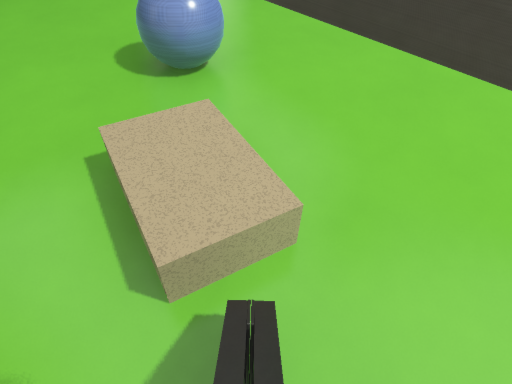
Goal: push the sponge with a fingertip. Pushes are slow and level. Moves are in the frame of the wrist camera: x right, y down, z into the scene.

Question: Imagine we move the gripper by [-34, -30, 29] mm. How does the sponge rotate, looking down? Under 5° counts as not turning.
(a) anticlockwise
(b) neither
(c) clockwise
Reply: c
